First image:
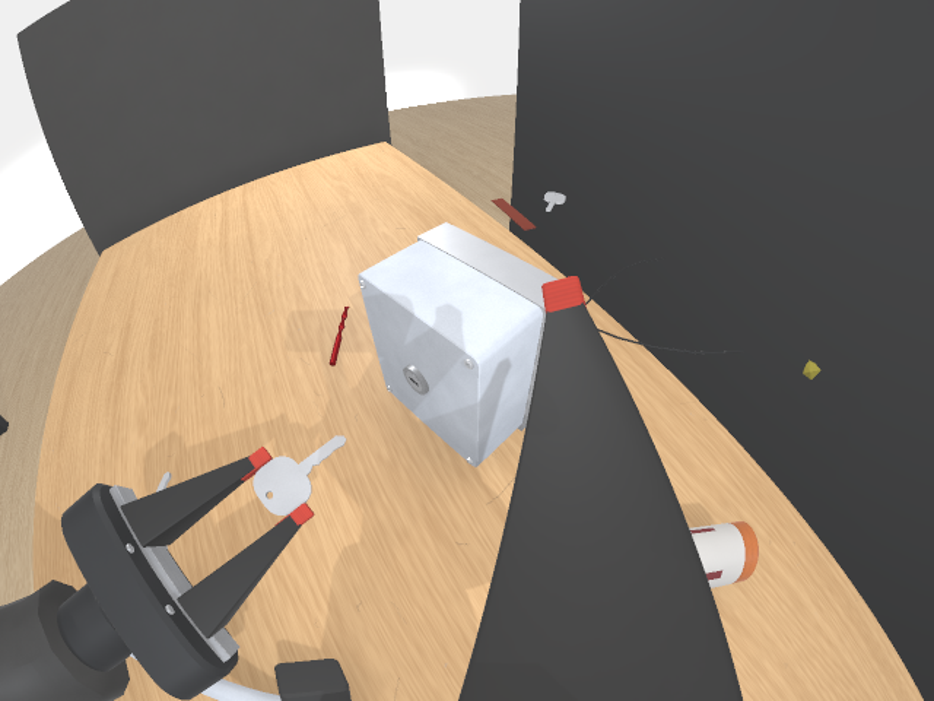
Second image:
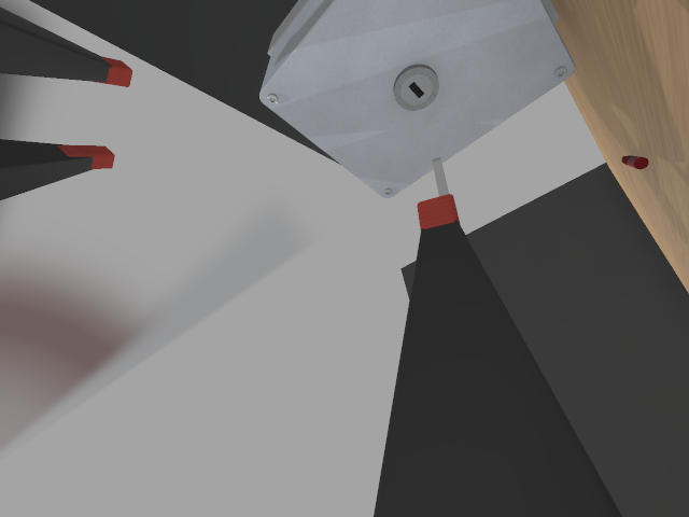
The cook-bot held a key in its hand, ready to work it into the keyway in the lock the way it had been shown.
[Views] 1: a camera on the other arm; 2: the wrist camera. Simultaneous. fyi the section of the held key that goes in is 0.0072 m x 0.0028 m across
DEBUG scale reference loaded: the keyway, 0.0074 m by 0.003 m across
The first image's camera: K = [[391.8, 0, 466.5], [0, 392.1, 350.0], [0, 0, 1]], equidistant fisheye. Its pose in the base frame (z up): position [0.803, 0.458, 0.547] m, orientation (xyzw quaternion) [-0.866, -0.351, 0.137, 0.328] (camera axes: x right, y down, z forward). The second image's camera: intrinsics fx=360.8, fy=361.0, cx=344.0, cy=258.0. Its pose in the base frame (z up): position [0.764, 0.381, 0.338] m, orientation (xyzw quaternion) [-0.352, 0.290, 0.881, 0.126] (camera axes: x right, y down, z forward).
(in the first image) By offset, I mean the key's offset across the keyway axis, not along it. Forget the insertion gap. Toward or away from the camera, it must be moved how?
Toward the camera

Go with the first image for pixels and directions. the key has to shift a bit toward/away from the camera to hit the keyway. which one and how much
toward, 1.9 mm

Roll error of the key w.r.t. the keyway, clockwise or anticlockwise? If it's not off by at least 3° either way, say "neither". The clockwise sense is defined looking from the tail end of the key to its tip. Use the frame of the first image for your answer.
clockwise

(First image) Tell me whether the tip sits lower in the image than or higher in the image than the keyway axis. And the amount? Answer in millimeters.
lower, 1.6 mm

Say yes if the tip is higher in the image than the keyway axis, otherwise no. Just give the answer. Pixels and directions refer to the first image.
no
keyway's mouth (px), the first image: (413, 381)
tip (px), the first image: (345, 437)
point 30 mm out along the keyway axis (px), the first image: (371, 413)
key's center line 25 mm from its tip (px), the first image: (307, 466)
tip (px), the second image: (436, 160)
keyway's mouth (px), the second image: (416, 90)
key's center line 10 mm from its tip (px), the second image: (441, 180)
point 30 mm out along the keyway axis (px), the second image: (424, 132)
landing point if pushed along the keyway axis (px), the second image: (420, 85)
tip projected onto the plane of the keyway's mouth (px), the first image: (414, 384)

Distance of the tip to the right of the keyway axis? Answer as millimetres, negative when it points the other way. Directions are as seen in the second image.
+2.1

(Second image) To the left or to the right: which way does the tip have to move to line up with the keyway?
left
